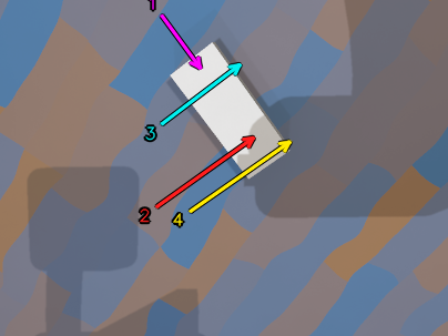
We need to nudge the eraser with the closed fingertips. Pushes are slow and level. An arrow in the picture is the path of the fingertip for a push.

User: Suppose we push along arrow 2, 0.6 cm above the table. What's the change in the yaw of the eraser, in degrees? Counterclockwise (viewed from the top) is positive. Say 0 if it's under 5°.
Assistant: 33

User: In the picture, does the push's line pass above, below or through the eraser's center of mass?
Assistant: Below it

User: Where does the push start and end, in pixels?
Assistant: From (157, 206) to (253, 137)
